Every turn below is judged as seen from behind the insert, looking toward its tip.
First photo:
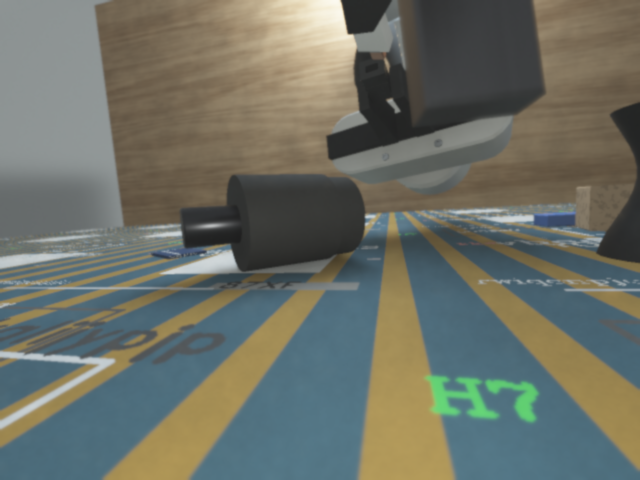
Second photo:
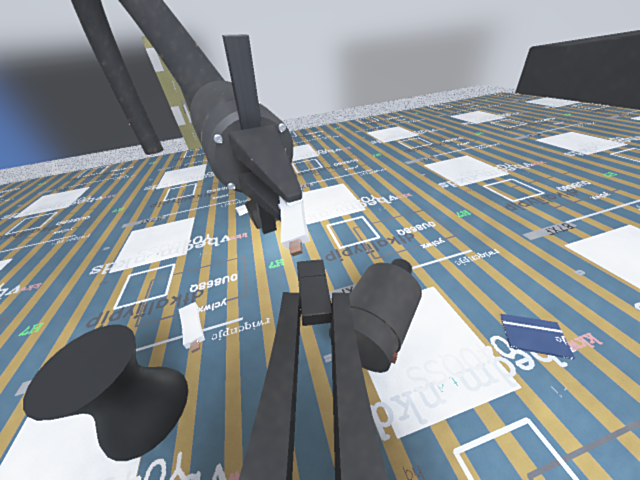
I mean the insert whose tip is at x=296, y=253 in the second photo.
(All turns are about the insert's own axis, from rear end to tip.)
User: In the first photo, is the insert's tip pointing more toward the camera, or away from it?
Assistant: away
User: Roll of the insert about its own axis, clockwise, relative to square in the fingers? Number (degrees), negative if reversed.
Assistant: 22
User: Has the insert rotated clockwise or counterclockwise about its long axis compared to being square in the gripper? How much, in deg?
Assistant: 22° clockwise
